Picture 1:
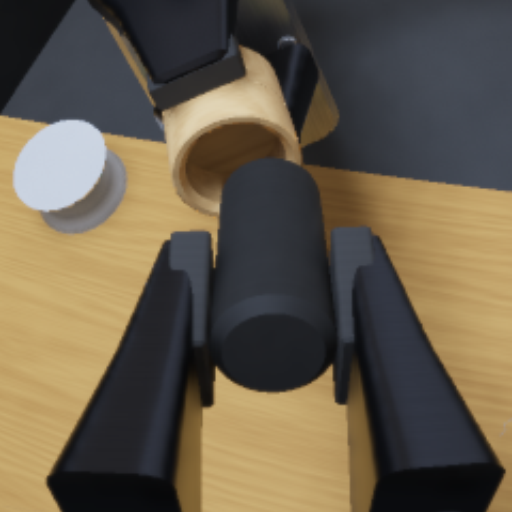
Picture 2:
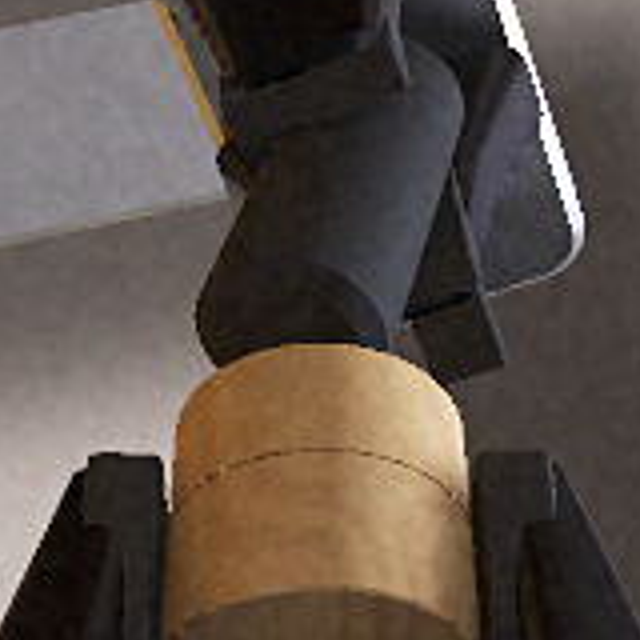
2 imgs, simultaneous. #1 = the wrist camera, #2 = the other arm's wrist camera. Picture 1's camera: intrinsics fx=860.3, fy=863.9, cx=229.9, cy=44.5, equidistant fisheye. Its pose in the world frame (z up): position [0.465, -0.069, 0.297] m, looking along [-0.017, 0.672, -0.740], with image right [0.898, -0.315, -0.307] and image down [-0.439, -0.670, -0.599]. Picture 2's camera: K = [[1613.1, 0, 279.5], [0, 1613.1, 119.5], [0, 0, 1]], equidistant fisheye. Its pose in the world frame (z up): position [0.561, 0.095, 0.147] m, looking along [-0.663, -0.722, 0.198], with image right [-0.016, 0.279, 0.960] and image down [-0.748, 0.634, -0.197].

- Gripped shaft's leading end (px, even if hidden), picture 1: (270, 197)
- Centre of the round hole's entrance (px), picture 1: (237, 169)
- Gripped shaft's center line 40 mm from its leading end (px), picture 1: (273, 343)
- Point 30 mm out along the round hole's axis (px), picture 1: (266, 292)
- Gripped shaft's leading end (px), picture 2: (285, 348)
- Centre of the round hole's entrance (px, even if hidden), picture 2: (318, 441)
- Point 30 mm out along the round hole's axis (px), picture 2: (316, 209)
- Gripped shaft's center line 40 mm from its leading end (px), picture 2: (382, 105)
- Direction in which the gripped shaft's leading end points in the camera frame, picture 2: [-0.25, 0.52, -0.82]
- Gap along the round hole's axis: 7 mm
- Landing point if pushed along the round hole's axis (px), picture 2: (284, 409)
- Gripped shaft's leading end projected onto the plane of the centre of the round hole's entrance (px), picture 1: (263, 171)
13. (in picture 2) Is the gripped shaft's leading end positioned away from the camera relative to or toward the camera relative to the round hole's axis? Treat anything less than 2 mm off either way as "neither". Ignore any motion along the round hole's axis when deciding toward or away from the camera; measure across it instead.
Toward
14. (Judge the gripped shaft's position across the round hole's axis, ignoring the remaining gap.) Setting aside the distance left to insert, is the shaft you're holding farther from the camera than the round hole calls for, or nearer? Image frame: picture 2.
Nearer
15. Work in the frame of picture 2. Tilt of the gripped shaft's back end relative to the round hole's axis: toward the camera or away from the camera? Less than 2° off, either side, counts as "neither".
Away
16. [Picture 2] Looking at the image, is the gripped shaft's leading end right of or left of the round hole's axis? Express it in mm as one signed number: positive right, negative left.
-3
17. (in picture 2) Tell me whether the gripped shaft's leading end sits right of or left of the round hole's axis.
Left
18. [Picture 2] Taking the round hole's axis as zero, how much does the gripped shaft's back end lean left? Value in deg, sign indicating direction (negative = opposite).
-14.1
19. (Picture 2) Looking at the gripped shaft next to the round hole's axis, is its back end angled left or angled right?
Right
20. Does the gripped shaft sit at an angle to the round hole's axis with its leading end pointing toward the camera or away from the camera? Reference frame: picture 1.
Away
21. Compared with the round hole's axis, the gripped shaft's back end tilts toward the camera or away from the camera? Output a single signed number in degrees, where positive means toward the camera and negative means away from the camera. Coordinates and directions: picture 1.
13.0
